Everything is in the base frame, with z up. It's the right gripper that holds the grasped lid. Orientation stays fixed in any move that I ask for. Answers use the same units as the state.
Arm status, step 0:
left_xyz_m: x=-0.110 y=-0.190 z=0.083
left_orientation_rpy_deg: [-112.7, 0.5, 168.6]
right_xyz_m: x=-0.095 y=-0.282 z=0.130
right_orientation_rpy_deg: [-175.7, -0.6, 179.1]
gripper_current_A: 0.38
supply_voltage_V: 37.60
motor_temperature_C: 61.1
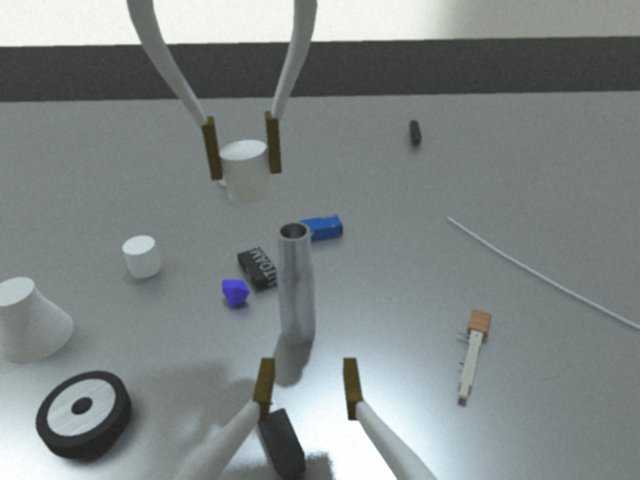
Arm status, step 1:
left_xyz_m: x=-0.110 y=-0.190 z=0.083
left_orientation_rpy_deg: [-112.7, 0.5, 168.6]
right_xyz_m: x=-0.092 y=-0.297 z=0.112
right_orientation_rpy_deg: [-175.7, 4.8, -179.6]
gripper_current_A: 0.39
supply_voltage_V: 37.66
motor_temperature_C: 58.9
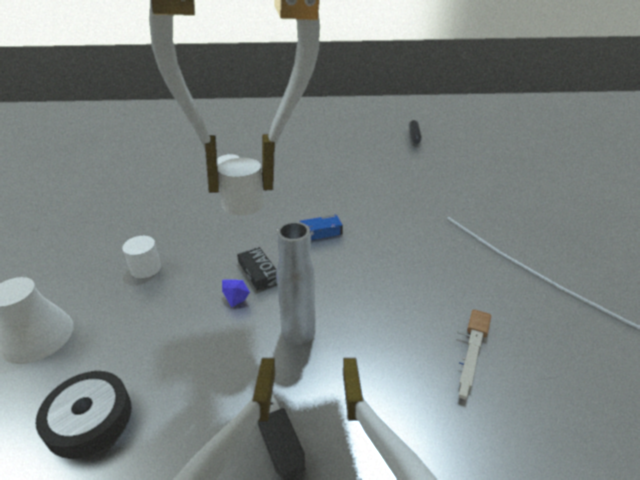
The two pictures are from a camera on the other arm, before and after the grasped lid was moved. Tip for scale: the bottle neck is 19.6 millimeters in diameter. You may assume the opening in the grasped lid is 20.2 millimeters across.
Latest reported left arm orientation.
[-112.7, 0.5, 168.6]
